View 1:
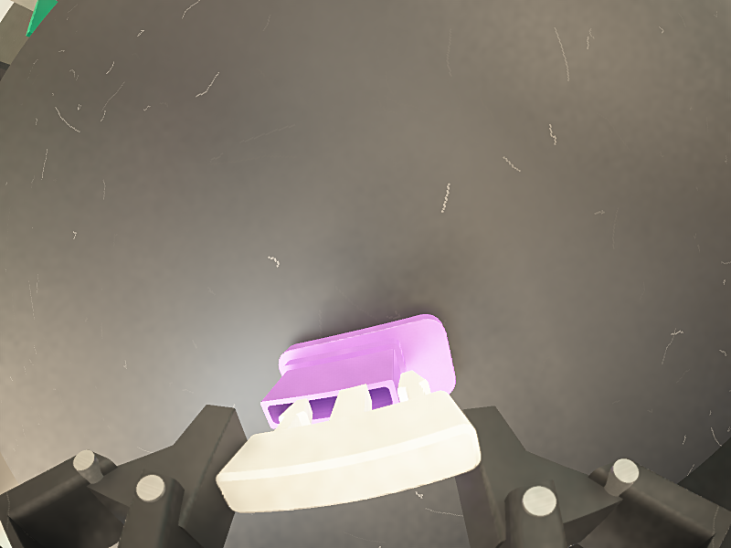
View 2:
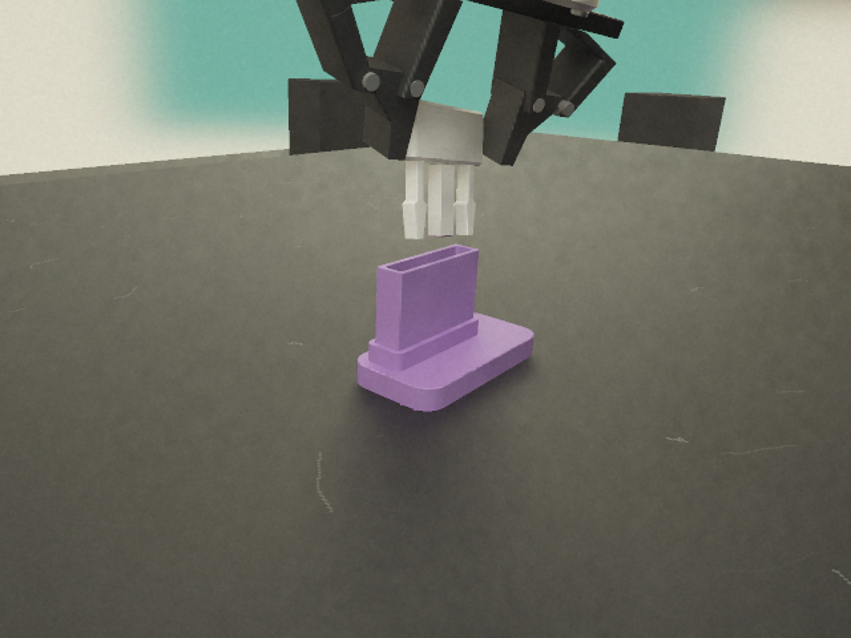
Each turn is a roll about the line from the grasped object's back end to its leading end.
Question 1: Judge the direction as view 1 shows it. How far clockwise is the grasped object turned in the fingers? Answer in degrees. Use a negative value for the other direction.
-15.2
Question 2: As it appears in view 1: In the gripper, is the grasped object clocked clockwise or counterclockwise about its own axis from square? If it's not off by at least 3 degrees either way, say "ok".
Counterclockwise
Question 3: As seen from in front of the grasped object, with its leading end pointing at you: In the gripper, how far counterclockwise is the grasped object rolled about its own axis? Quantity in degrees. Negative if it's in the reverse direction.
-15.2
